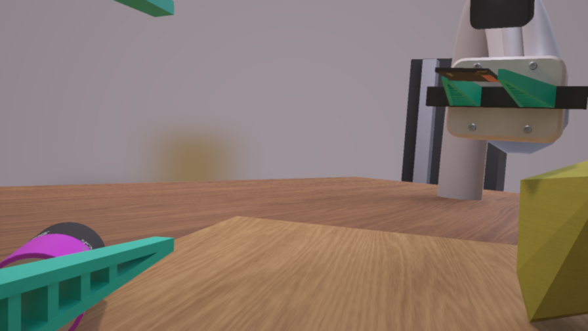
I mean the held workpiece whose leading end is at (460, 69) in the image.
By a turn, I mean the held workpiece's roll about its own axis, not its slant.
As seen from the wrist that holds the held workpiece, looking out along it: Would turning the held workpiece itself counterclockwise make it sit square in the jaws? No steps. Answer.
No
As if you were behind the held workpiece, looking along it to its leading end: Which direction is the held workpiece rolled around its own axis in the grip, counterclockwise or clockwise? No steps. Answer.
Counterclockwise
